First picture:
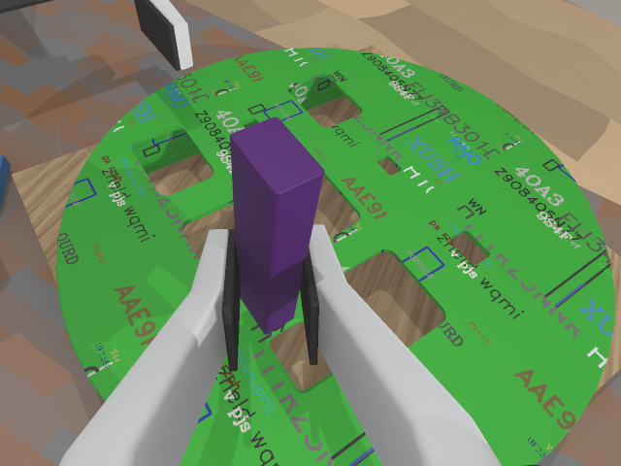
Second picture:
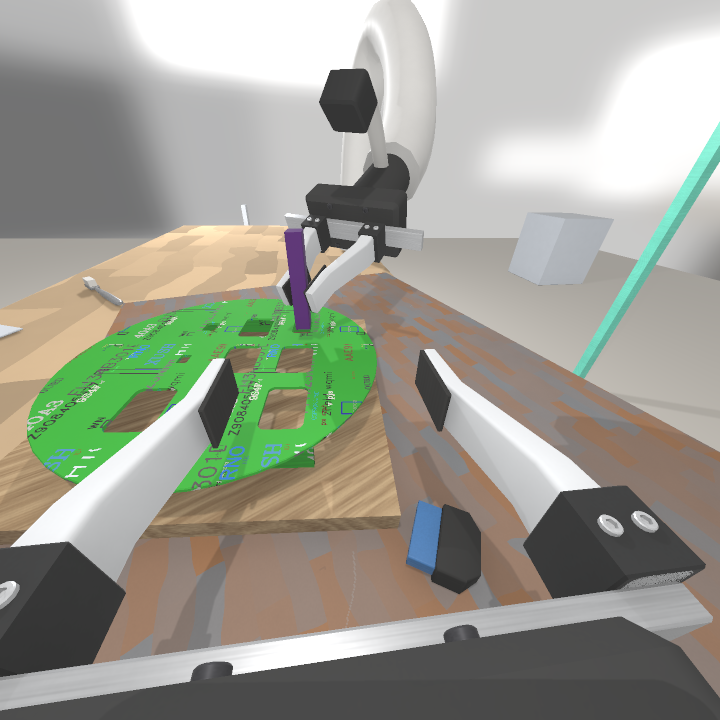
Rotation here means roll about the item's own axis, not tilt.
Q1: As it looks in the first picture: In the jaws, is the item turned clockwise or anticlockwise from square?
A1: Anticlockwise
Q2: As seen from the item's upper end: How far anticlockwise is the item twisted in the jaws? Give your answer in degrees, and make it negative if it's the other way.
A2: 30
